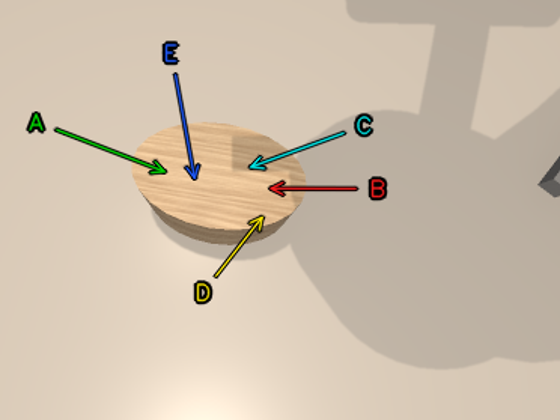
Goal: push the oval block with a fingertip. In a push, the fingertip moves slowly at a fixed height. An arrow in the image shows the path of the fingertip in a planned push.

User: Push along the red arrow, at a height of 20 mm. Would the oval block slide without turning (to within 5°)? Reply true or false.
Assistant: true
